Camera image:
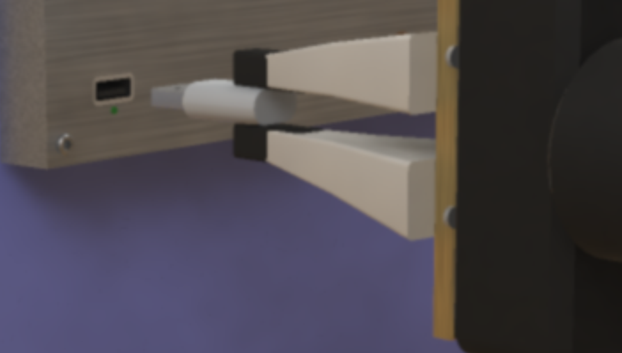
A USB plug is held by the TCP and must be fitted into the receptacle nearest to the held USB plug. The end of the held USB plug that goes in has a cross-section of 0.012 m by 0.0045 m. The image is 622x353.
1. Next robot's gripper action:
It's lined up and straight, so slide it straight in.
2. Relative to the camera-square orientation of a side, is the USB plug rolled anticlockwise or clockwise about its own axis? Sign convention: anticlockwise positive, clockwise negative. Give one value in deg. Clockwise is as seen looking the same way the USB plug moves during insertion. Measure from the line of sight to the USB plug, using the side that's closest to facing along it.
9
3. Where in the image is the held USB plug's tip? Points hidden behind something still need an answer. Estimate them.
(167, 95)
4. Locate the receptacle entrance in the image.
(113, 89)
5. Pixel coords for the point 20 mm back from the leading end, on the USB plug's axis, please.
(228, 101)
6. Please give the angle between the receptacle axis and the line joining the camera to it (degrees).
46
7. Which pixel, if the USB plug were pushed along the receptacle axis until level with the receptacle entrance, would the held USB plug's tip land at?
(112, 89)
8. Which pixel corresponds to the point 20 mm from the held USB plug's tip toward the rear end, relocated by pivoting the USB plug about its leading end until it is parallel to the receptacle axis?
(228, 101)
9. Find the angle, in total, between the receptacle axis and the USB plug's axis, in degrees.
0
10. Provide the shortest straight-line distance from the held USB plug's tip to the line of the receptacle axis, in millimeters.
0
